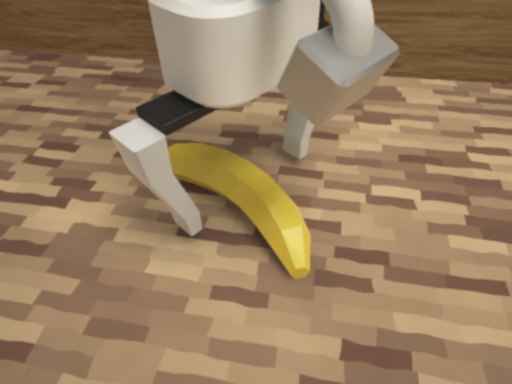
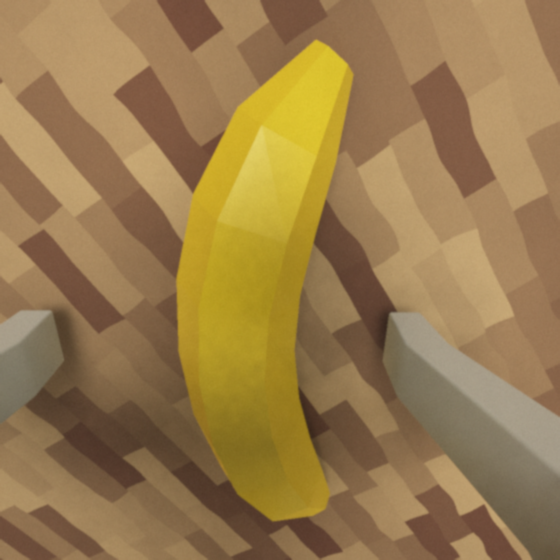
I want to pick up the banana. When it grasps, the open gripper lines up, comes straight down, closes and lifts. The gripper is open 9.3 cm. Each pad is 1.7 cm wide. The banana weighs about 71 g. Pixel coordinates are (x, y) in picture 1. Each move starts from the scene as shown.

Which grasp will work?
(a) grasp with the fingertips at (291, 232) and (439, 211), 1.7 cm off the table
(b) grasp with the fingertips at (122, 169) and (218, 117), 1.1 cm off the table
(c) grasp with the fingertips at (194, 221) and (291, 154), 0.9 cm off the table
(c)

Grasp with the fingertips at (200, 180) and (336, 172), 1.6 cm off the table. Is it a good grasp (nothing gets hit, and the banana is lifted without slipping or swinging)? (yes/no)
no

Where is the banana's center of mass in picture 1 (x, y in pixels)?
(235, 187)

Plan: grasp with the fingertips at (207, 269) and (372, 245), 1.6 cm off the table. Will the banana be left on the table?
Yes

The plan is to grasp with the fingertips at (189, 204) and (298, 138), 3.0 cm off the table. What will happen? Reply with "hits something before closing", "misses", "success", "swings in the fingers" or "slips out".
misses

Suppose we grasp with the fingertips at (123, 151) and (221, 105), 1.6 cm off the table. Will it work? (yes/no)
no

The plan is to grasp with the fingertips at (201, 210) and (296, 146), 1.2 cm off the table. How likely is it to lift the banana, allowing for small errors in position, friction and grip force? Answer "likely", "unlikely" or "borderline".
borderline
